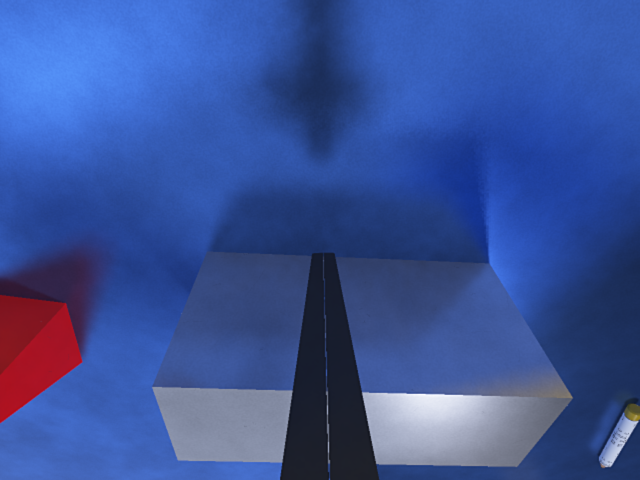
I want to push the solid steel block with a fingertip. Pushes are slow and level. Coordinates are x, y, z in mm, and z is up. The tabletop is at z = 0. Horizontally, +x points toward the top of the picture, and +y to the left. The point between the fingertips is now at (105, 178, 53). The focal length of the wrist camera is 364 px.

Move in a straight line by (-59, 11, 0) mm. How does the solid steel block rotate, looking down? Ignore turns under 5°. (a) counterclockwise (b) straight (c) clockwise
a

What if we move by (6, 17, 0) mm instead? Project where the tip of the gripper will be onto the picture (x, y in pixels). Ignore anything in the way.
(277, 248)

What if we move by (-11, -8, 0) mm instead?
(342, 282)

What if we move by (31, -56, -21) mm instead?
(475, 158)
